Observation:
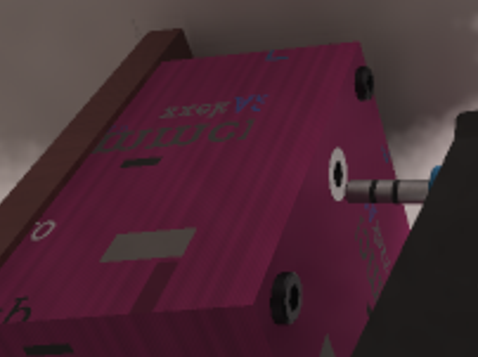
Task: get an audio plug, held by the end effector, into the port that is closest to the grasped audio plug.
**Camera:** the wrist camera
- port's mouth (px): [338, 174]
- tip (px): [347, 191]
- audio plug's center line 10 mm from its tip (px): [409, 191]
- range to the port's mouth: 13.5 cm
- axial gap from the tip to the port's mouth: 2.5 mm
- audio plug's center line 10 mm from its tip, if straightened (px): [410, 185]
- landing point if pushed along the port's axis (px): [331, 192]
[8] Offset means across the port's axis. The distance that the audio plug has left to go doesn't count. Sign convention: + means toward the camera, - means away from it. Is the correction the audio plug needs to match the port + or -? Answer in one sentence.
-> The correction is -.
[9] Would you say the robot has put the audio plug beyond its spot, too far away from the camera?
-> No
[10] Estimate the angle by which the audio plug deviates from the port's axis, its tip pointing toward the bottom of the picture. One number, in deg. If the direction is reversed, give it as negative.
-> -4.7
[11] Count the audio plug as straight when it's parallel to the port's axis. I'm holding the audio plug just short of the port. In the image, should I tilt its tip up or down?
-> Down
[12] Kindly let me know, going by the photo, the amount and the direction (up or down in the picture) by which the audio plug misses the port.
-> Down, 2.6 mm
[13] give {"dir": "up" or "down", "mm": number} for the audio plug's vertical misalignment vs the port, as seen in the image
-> {"dir": "down", "mm": 2.6}
